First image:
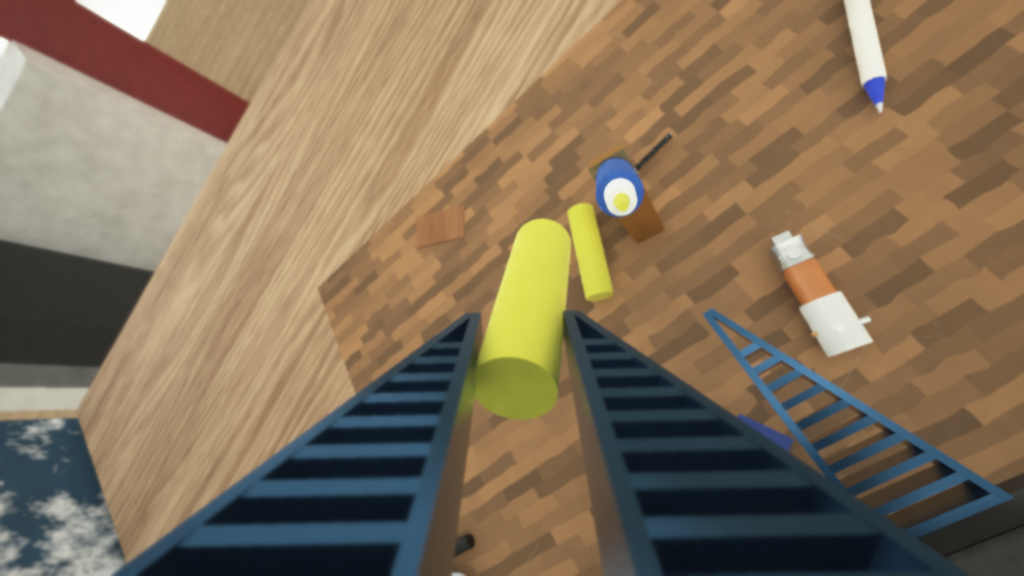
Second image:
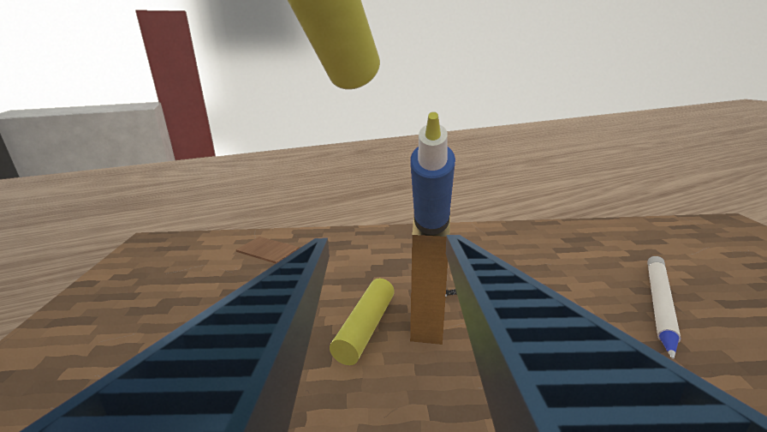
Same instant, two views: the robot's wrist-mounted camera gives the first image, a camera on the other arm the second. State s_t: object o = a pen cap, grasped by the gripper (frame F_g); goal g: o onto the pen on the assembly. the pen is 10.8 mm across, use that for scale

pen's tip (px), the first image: [623, 206]
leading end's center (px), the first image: [543, 244]
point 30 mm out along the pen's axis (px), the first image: [629, 230]
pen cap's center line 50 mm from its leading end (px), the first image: [519, 361]
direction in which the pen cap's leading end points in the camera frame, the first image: [0.14, -0.55, 0.83]
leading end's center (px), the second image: [353, 67]
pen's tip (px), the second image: [433, 115]
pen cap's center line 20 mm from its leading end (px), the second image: [330, 12]
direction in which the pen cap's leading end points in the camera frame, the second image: [0.21, 0.31, 0.93]
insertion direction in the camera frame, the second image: [0.11, 0.47, 0.87]
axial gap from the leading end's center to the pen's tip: 15 mm
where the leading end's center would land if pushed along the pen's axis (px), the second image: [361, 104]
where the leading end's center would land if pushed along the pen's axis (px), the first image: [548, 231]

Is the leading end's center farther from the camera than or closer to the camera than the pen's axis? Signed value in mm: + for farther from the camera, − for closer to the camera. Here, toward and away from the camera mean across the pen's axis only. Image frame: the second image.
+9

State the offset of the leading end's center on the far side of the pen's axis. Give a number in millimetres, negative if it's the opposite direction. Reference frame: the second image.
+9

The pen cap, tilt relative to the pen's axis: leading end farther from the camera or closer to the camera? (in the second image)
farther

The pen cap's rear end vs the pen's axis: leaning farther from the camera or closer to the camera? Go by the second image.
closer
